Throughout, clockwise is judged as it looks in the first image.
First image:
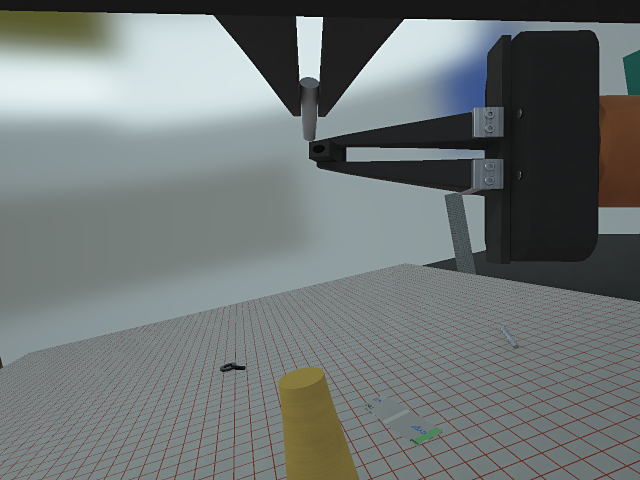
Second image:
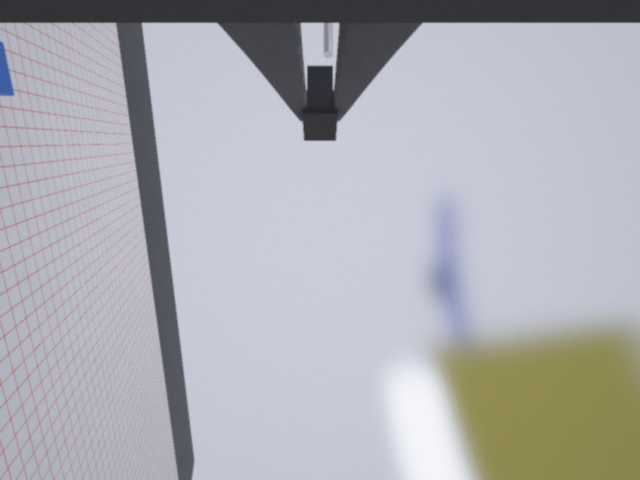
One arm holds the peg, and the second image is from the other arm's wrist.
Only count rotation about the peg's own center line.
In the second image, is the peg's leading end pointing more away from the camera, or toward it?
toward
